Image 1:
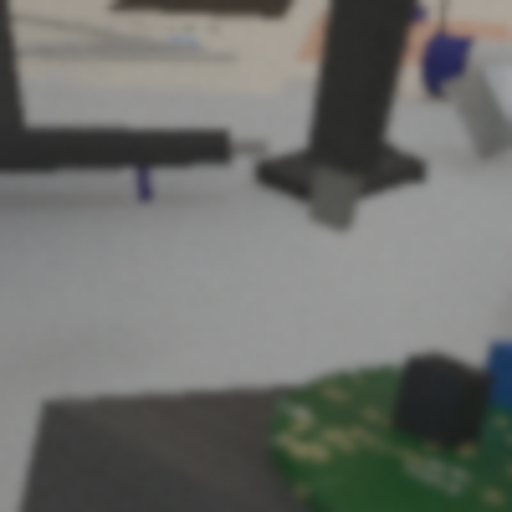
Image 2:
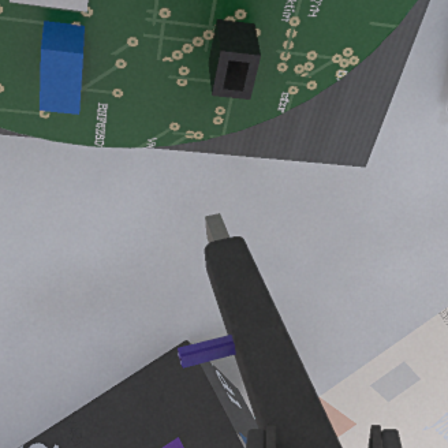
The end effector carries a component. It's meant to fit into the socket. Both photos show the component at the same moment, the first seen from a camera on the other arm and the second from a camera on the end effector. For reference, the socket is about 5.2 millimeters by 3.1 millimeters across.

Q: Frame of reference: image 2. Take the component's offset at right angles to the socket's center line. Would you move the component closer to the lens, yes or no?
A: Yes
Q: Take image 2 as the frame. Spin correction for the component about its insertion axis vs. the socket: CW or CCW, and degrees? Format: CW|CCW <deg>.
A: CW 12.5
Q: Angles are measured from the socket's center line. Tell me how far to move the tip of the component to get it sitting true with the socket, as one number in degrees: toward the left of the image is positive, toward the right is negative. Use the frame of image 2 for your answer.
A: -11.1°
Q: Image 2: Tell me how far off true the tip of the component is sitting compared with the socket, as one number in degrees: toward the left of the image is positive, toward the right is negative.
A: 11.1°
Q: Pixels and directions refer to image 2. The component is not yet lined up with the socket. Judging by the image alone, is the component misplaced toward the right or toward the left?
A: Toward the left
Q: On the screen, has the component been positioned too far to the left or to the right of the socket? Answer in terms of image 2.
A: It has been positioned too far to the left.
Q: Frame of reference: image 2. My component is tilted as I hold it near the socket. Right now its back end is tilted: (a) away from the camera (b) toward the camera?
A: b
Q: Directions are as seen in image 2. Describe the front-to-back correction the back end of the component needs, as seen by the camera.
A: Leaning away from the camera
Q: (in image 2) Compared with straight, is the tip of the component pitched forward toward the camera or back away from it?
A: The tip is pitched back away from the camera.
